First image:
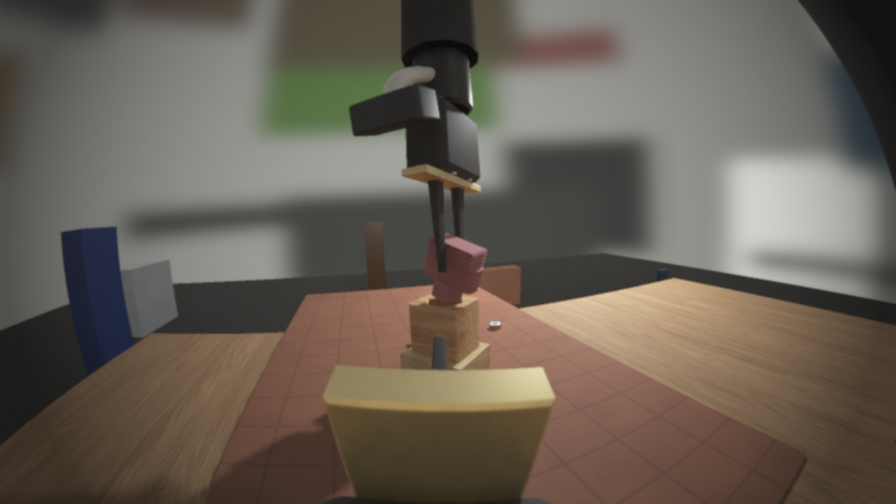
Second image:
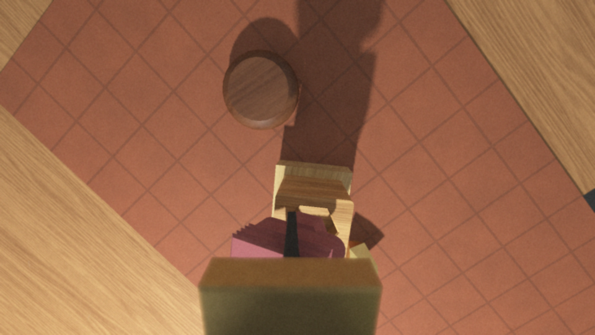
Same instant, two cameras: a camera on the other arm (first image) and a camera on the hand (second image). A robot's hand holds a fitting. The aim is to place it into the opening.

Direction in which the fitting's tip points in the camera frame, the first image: [-0.22, 0.93, 0.31]
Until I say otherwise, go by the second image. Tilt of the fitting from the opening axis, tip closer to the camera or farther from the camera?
Farther
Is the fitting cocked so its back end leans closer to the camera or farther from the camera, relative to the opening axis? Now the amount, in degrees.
Closer, 6°
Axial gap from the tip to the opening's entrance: 6 mm
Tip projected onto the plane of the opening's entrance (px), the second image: (307, 229)
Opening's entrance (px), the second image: (311, 229)
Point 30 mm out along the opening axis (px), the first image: (443, 268)
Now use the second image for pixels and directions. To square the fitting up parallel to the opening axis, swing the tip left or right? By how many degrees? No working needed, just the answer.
Left, 18°
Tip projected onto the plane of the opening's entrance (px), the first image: (446, 301)
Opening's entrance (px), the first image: (444, 300)
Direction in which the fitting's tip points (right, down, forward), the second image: [0.36, -0.10, 0.93]
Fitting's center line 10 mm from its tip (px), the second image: (302, 239)
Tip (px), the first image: (446, 295)
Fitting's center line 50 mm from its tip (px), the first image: (458, 244)
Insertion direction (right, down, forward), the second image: [0.05, -0.20, 0.98]
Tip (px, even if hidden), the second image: (307, 233)
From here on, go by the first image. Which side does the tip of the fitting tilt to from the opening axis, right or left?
Left
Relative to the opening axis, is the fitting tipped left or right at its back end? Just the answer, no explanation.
Right
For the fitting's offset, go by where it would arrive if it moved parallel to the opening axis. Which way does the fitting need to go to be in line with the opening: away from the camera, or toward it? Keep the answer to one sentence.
It needs to go away from the camera.
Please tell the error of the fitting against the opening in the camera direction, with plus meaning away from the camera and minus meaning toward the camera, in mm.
-1 mm
